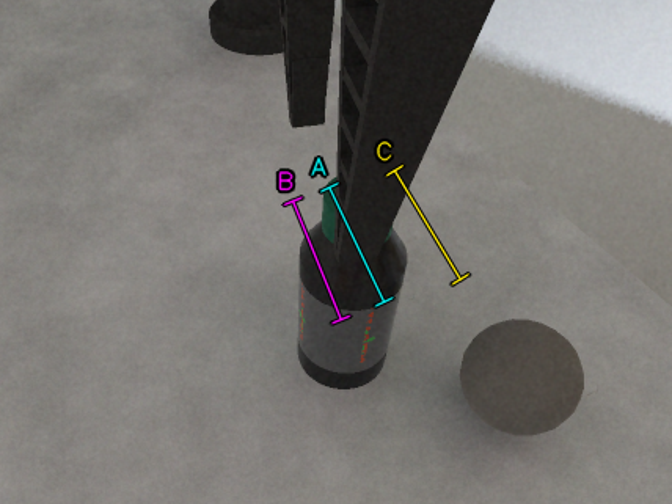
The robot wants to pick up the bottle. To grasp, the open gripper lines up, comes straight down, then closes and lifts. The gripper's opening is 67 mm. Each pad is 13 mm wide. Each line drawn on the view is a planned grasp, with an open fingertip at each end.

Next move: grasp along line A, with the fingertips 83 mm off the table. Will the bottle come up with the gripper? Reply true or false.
true
